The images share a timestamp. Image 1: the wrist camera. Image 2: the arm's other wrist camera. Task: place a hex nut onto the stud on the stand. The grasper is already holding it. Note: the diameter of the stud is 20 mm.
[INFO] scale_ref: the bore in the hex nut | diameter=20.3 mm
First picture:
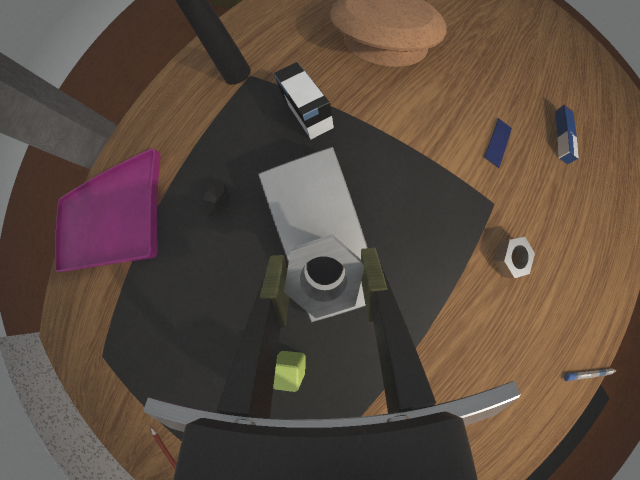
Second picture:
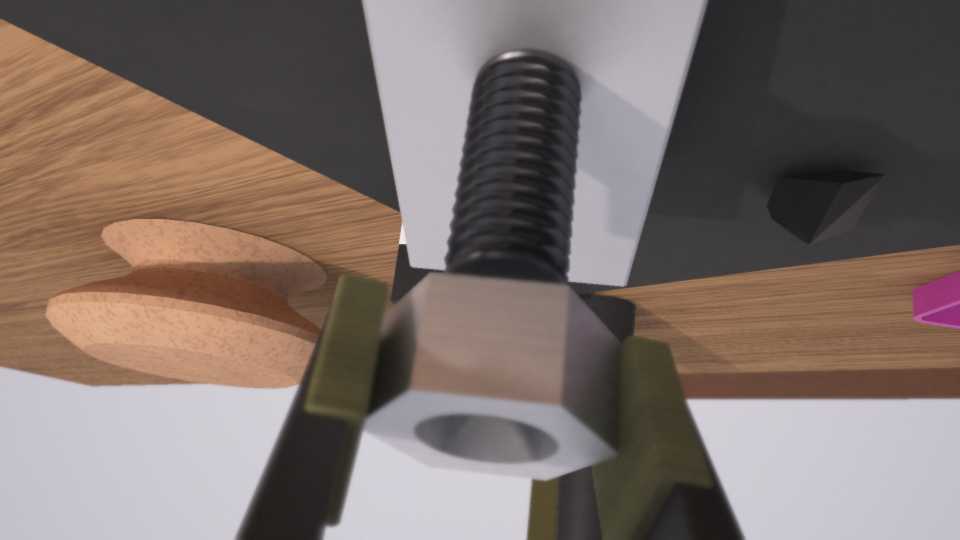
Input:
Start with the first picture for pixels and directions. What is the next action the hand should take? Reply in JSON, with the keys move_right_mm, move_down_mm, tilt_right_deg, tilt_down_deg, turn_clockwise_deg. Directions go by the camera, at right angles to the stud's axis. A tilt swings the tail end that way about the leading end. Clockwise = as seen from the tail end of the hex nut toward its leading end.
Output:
{"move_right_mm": -0.1, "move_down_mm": 0.0, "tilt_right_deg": 0, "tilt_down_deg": 0, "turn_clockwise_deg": 0}
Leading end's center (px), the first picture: (324, 270)
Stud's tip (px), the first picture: (324, 267)
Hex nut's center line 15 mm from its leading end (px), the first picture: (323, 278)
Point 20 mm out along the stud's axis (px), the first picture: (323, 277)
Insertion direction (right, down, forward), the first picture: [0.05, -0.10, 0.99]
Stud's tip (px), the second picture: (504, 288)
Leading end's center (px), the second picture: (498, 331)
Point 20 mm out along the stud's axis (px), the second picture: (490, 410)
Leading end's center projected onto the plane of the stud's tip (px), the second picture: (503, 288)
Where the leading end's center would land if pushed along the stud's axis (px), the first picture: (325, 267)
